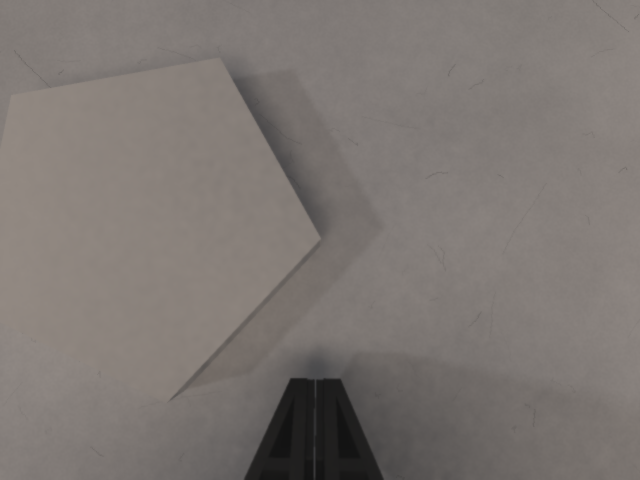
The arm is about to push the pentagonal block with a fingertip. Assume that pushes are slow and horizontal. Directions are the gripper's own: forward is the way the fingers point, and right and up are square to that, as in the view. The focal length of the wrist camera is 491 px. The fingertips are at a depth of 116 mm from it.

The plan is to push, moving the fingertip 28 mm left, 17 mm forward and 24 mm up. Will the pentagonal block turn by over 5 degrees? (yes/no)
no

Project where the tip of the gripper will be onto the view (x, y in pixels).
(201, 277)
